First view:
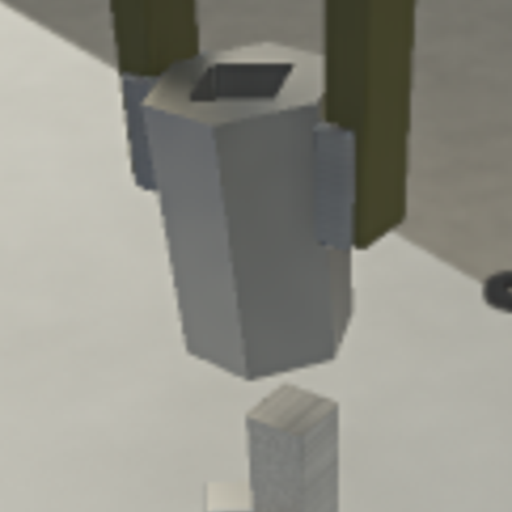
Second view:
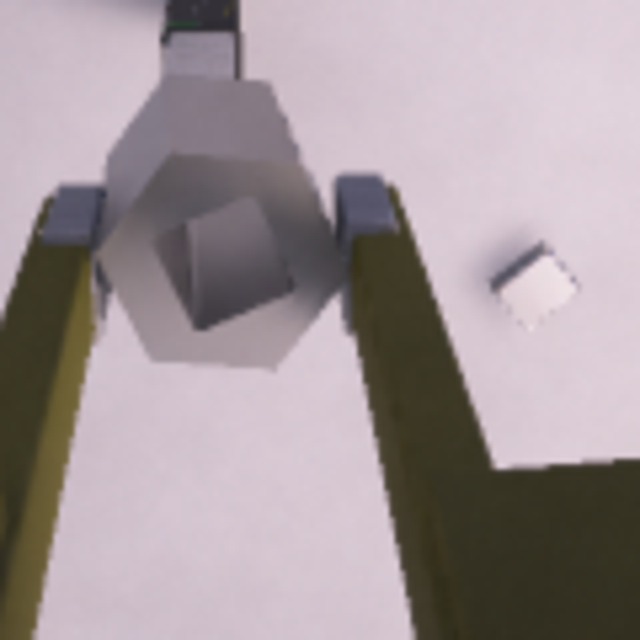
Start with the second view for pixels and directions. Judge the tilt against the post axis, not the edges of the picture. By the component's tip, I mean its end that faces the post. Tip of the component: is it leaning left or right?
Left.
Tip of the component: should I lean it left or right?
Right.
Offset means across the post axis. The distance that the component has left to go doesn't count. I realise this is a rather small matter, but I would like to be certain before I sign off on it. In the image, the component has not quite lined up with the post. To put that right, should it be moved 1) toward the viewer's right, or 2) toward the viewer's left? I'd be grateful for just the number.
2
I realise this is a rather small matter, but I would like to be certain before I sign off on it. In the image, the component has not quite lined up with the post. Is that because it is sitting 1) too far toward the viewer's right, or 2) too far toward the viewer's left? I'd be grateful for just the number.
1
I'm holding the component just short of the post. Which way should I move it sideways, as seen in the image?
Left.
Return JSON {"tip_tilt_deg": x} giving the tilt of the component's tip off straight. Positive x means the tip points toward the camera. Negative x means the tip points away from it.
{"tip_tilt_deg": -2}
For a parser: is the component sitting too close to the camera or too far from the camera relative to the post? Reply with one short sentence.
It is too close to the camera.
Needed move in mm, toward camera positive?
-3 mm
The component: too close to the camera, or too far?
Too close
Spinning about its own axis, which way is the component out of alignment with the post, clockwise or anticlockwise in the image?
It's out anticlockwise.
